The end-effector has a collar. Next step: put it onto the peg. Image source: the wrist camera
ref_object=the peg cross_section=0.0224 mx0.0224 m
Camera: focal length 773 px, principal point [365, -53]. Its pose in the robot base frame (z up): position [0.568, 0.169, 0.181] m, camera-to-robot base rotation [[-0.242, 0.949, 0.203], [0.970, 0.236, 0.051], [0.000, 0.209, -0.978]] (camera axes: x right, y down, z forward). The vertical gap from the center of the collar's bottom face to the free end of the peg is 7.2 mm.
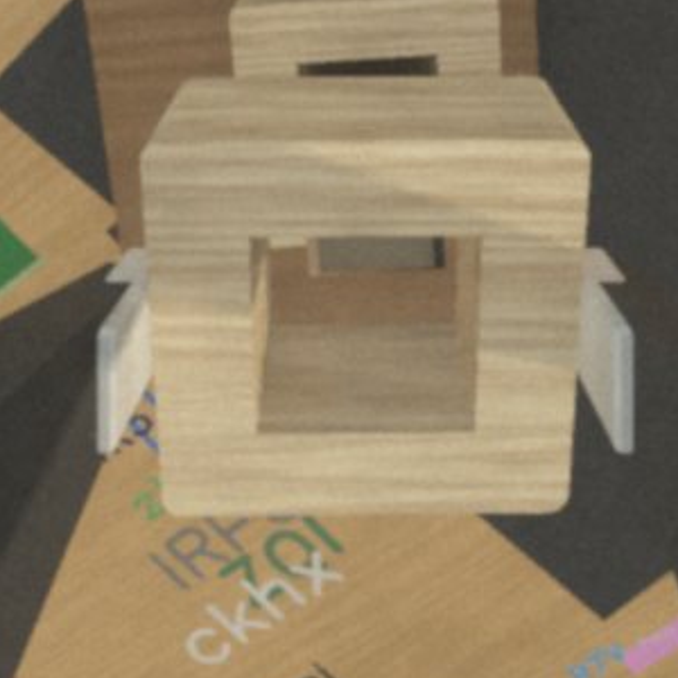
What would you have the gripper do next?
Roll the collar 4° counterclockwise, as seen from its rear end. Then slide it straight on.

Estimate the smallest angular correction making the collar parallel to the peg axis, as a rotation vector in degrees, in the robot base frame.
[1, 0, 0]

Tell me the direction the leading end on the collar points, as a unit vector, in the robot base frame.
[0.00, -0.01, -1.00]

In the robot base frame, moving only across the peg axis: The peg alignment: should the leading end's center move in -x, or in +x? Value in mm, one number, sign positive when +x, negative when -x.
-0.1
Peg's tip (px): [373, 217]
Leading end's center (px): [364, 242]
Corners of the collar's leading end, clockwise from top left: [177, 77], [549, 75], [532, 392], [194, 396]
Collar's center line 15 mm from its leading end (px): [365, 309]
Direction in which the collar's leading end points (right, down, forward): [-0.01, -0.21, 0.98]
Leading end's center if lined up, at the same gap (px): [373, 244]
